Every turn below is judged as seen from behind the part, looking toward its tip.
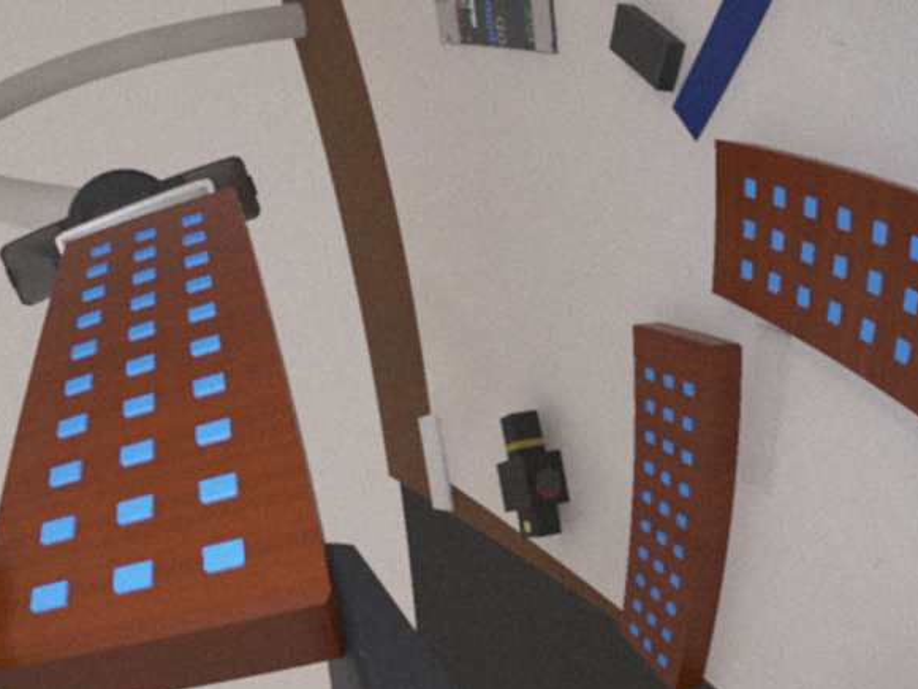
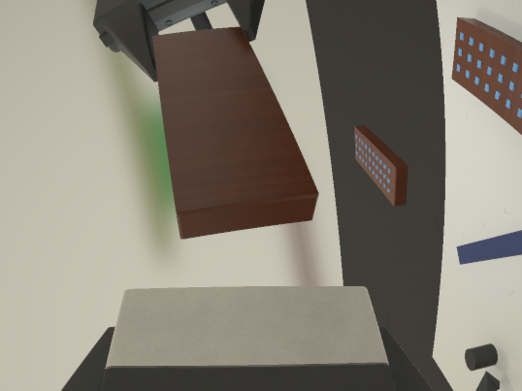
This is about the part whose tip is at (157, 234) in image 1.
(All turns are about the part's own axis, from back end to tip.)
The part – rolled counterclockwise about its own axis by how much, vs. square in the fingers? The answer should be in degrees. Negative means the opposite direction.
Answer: 21
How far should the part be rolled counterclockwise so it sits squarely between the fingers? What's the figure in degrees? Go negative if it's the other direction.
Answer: -21
